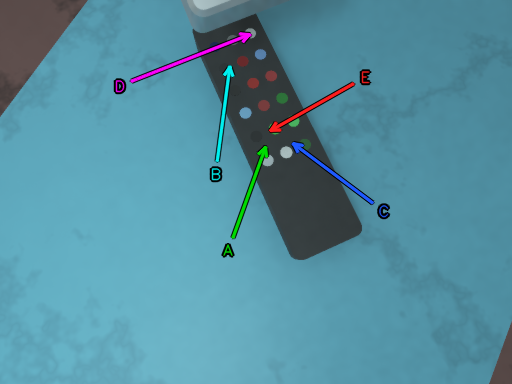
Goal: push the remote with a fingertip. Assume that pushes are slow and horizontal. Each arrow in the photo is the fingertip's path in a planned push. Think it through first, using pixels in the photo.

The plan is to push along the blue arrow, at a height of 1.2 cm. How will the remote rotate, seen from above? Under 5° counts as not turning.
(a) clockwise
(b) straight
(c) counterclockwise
Center of mass: (271, 128)
Path: (372, 202) to (293, 143)
The line of the push goes through the center of mass.
The fingertip meets that side 62° from head-on, so it slides along it, and the force ends up left of the center of mass.
That turns it clockwise.
Answer: a
